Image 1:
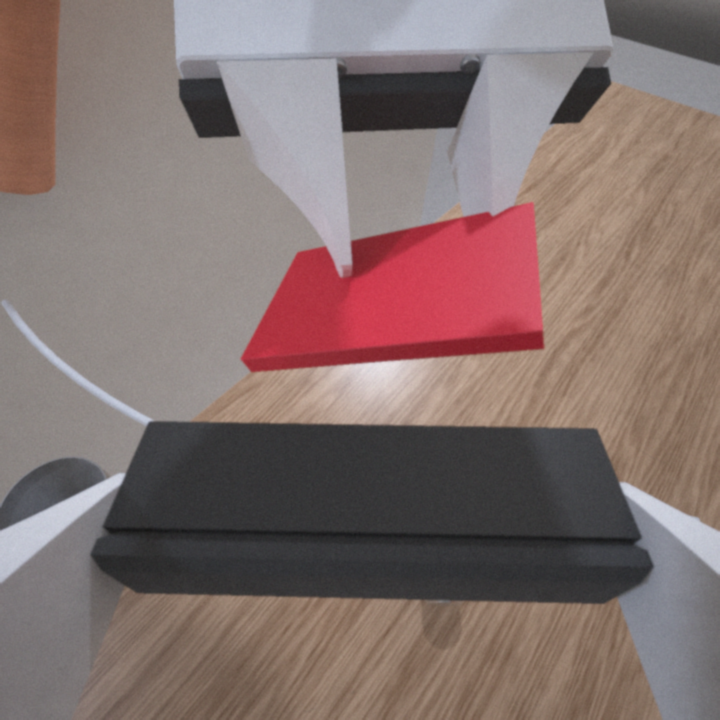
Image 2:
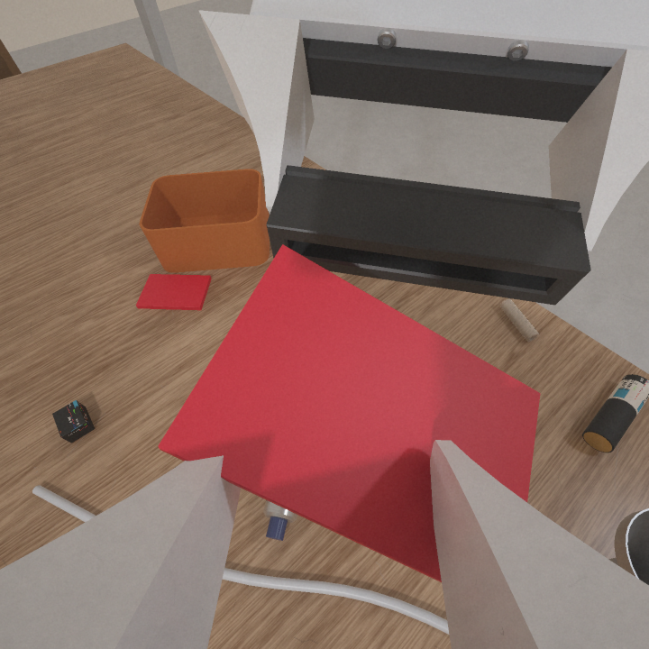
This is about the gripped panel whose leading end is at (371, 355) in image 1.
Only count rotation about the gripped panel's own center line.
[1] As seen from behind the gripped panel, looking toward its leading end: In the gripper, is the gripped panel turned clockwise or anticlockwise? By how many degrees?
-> clockwise, 21.5°
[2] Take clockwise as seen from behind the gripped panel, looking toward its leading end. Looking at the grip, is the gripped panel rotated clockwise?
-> yes
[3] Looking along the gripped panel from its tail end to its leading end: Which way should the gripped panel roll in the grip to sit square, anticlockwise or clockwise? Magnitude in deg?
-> anticlockwise, 21.5°
